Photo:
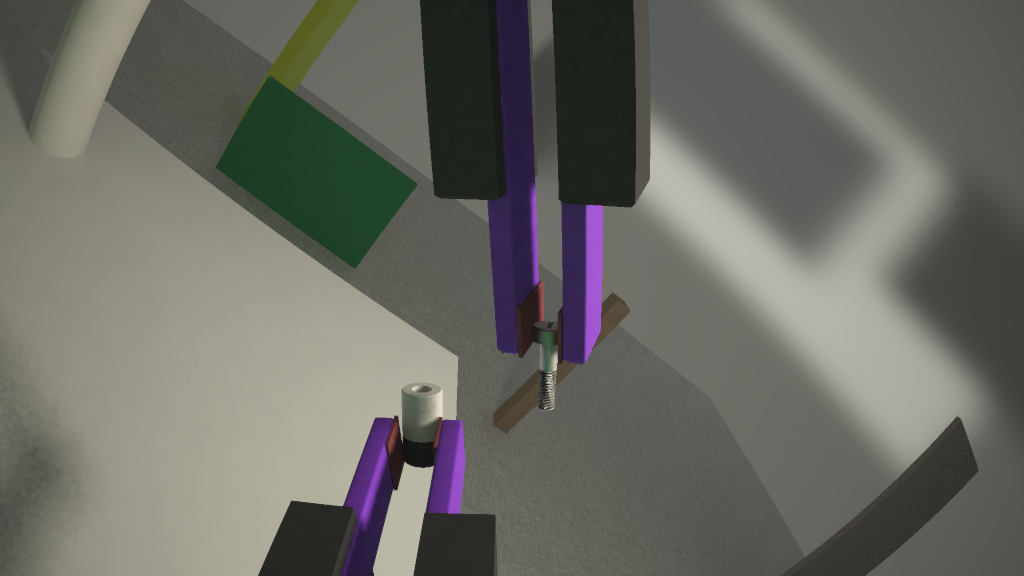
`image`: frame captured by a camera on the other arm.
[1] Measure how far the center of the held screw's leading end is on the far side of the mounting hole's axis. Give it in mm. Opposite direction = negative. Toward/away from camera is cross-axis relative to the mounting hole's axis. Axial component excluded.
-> -12.6
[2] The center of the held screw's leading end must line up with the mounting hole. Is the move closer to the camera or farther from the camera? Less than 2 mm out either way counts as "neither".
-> farther
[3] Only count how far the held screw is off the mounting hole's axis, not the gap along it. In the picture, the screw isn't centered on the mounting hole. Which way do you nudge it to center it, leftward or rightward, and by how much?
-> Leftward, 36.0 mm
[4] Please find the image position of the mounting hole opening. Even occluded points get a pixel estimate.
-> (421, 389)
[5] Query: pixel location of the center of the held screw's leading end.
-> (545, 407)
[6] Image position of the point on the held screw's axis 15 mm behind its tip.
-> (548, 357)
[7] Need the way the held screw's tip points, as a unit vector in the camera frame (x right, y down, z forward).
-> [-0.03, 0.98, 0.21]
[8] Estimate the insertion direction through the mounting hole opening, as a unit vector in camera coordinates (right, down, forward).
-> [-0.05, 0.99, 0.15]
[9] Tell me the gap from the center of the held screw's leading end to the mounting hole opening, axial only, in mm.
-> 0.7
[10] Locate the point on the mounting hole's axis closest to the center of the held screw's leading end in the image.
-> (421, 386)
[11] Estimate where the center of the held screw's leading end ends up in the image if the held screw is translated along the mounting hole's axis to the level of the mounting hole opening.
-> (545, 409)
